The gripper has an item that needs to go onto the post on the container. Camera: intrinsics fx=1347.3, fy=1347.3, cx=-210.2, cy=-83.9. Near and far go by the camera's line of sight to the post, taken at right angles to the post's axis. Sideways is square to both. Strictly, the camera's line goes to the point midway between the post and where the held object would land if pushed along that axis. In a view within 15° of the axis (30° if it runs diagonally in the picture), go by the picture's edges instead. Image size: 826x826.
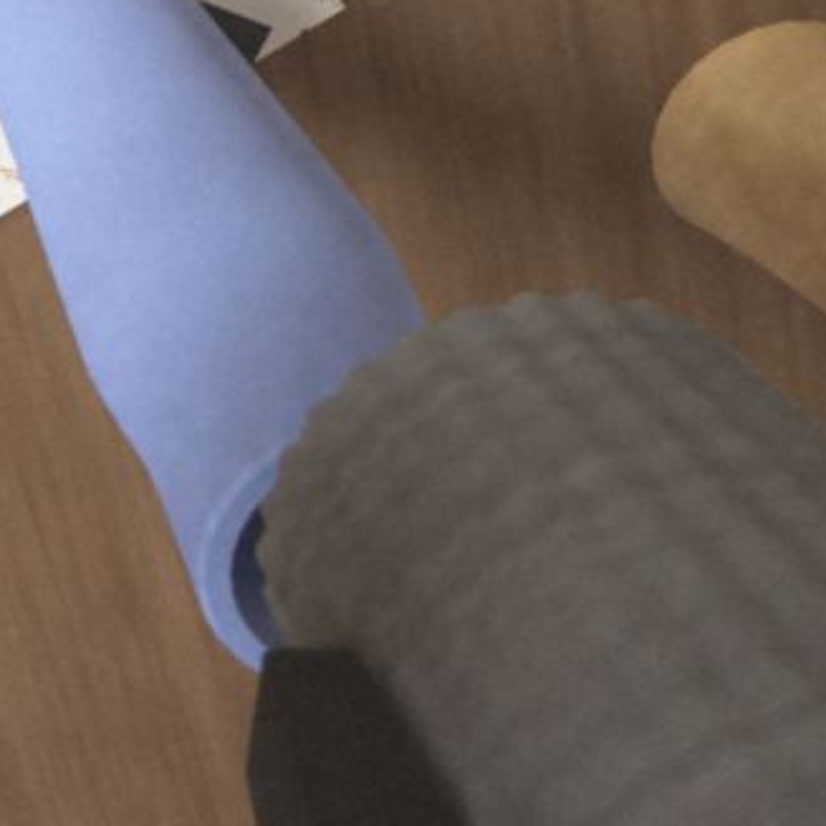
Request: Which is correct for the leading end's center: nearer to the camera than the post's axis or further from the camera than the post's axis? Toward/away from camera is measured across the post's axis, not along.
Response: Nearer
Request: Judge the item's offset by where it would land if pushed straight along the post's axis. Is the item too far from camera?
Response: No
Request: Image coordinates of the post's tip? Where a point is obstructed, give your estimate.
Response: (376,561)
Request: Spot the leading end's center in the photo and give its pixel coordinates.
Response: (517,516)
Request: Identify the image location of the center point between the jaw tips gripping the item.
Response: (640,695)
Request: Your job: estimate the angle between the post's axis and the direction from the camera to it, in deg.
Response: 48°
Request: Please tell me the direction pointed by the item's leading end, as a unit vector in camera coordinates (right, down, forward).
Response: [-0.04, -0.31, 0.95]
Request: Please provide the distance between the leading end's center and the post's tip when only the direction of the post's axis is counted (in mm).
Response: 9 mm
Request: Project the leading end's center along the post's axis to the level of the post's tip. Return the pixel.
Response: (440,407)
